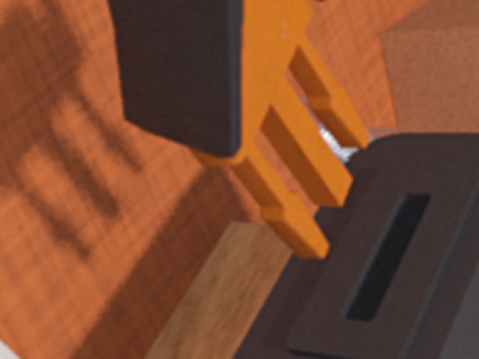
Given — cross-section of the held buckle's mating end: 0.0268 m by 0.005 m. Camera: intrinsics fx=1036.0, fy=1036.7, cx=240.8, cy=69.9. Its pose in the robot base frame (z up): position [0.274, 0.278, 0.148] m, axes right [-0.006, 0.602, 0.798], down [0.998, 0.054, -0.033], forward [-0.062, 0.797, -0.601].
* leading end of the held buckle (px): (334, 194)
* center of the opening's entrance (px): (387, 253)
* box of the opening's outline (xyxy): [337, 192, 433, 322]
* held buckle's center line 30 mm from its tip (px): (246, 65)
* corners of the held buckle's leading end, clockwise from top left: (344, 136), (370, 135), (323, 258), (295, 257)
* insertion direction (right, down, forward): [0.40, 0.78, 0.48]
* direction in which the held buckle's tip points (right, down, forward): [0.47, 0.68, 0.57]
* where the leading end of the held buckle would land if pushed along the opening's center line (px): (362, 250)
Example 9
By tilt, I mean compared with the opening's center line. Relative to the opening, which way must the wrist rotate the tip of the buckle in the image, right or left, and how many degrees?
Left, 6 degrees
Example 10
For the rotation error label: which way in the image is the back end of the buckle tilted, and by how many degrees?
Left, 6°
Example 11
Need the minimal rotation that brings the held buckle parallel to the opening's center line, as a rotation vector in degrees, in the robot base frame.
[0, 1, -9]
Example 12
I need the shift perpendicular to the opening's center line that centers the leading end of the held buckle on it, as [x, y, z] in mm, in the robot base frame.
[0.1, -0.1, 4.8]
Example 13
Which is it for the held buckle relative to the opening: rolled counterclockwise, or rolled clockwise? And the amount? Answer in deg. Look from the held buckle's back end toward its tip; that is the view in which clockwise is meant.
counterclockwise, 2 degrees
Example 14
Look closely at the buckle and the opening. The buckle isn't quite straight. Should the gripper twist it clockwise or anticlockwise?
clockwise
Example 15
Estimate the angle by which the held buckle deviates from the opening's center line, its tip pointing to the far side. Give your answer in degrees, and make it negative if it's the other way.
+6
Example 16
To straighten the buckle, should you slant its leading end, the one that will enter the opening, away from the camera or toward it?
toward
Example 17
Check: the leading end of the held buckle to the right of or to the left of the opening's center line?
left
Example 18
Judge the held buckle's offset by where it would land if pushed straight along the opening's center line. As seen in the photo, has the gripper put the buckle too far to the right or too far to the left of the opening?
It has put it too far to the left.
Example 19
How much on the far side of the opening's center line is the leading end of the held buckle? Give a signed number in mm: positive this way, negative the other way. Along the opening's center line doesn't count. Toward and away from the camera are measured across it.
+3.2
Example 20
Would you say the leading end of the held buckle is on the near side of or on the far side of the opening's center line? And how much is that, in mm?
far side, 3.2 mm
